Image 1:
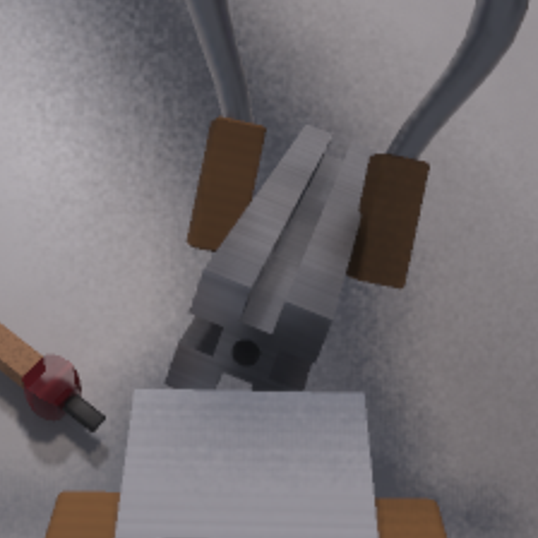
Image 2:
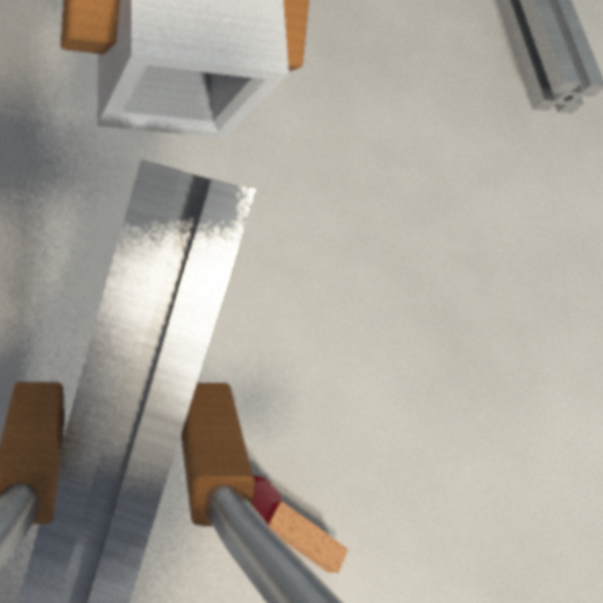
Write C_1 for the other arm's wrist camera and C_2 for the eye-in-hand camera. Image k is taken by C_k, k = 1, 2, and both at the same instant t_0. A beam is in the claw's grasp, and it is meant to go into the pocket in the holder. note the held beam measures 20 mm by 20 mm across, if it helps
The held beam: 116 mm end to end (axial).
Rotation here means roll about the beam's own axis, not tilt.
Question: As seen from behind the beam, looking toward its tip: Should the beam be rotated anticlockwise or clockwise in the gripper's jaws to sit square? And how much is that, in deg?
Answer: Clockwise, 5 degrees
